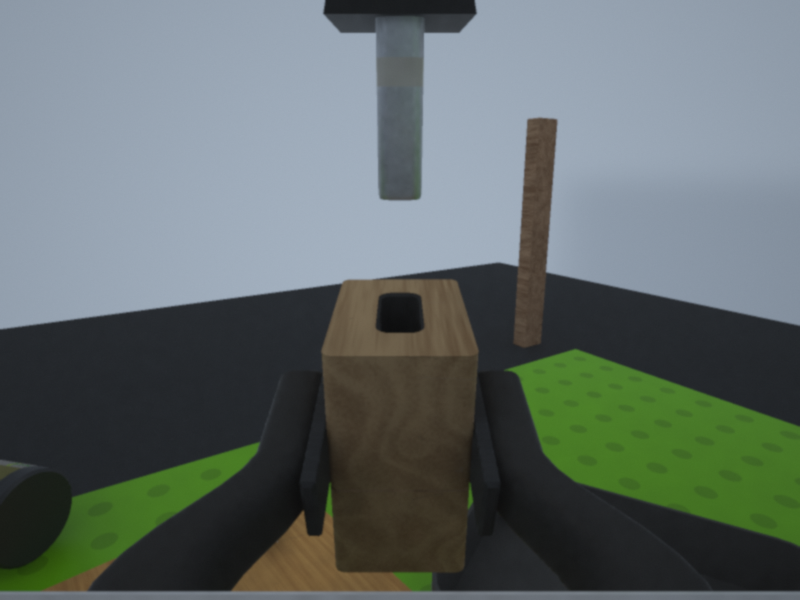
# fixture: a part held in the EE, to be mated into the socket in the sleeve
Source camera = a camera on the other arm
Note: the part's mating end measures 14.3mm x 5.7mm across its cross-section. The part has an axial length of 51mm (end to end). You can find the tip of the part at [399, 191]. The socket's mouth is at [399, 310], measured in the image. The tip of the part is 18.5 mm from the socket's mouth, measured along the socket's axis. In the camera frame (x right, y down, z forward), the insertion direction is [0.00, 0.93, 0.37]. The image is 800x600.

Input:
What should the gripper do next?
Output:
It's lined up and straight, so slide it straight in.

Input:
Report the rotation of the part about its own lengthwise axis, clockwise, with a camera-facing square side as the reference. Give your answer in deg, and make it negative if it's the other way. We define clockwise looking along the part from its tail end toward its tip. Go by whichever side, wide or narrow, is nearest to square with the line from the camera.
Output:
0

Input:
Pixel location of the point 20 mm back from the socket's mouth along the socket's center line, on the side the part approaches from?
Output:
[399, 180]

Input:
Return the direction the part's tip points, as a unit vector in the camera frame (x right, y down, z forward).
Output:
[0.00, 0.93, 0.37]

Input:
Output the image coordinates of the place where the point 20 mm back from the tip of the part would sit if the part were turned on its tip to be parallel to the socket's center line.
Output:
[399, 32]

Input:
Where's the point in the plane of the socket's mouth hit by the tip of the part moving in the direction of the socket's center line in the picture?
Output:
[399, 310]

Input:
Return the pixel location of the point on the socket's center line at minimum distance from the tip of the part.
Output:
[399, 191]
